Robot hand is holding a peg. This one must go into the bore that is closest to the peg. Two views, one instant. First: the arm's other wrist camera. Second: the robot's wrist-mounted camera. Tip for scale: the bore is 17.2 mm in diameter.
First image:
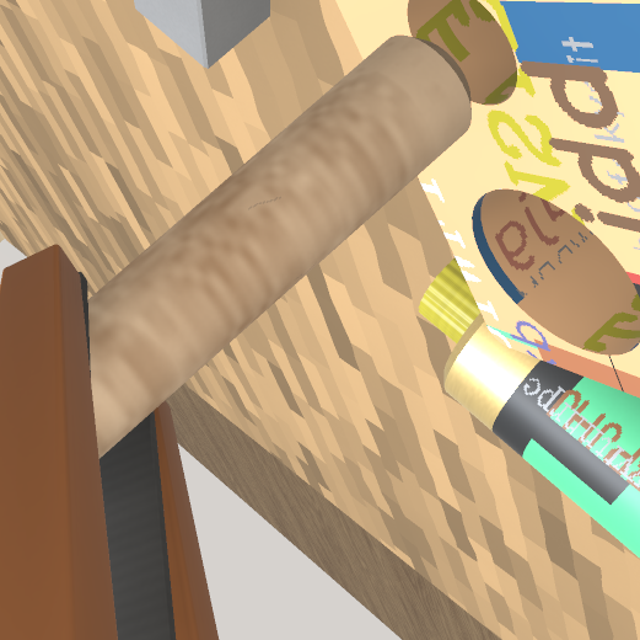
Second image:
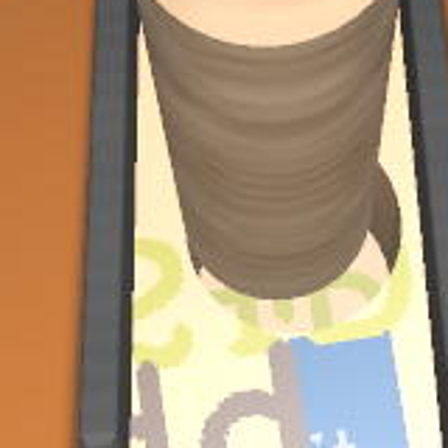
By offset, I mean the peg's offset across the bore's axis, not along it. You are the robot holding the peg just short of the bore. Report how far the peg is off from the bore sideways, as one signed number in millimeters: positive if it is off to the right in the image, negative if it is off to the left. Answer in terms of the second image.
-1.3 mm
